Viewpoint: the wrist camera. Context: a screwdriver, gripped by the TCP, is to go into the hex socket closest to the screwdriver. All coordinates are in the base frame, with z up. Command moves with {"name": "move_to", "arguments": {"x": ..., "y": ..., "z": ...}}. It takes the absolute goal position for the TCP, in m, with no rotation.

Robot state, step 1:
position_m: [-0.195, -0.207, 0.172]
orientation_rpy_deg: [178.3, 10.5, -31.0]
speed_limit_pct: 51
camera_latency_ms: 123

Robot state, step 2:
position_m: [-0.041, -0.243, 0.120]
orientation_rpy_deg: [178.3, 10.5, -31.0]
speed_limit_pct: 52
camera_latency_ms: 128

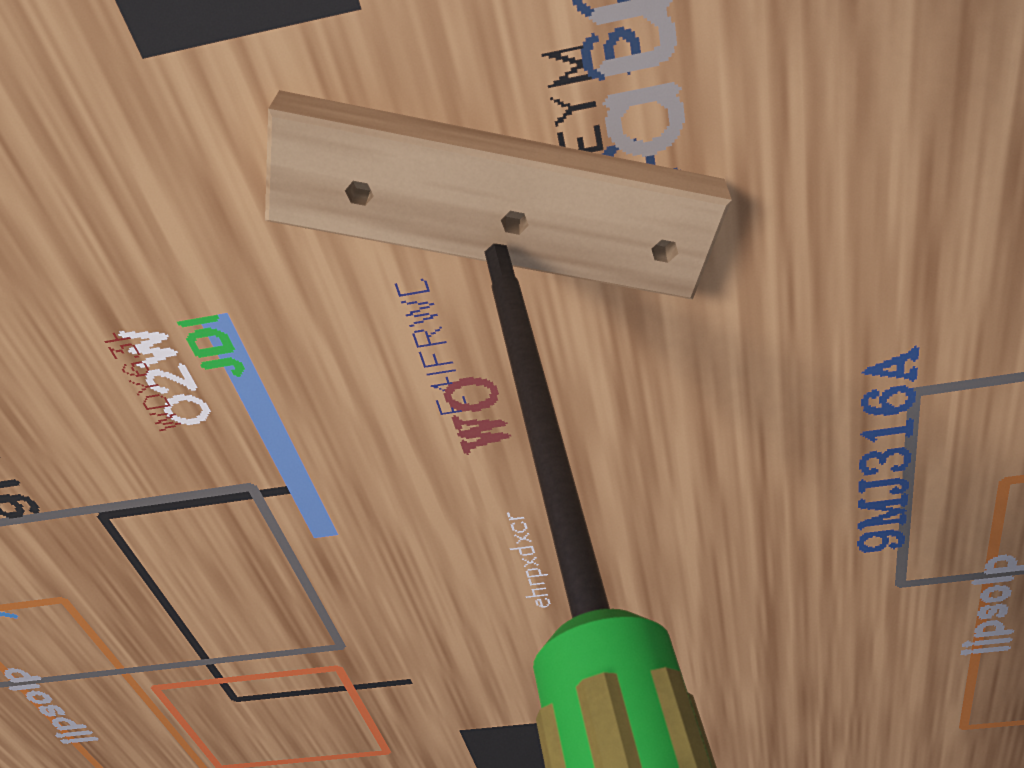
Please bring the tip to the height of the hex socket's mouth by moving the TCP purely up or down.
{"name": "move_to", "arguments": {"x": -0.041, "y": -0.243, "z": 0.118}}

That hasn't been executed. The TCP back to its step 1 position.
{"name": "move_to", "arguments": {"x": -0.195, "y": -0.207, "z": 0.172}}
